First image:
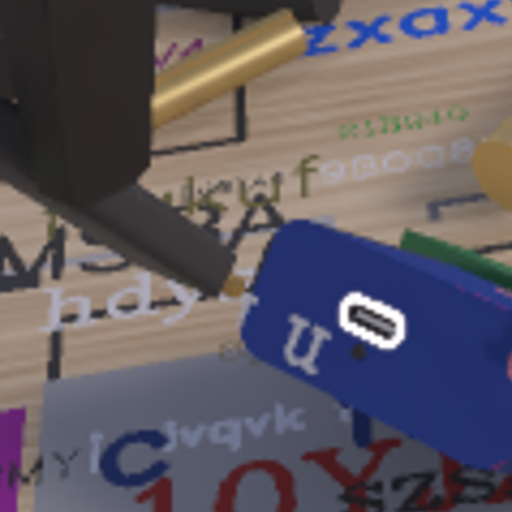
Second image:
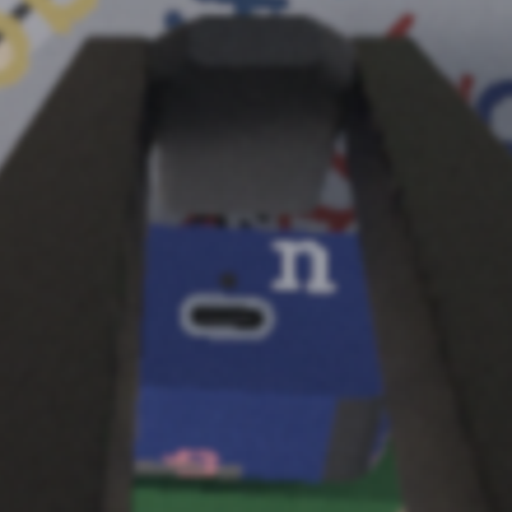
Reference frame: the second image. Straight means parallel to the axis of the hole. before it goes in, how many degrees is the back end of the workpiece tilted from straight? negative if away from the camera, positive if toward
+13°
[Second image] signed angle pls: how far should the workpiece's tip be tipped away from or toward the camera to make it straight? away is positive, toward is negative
-13°
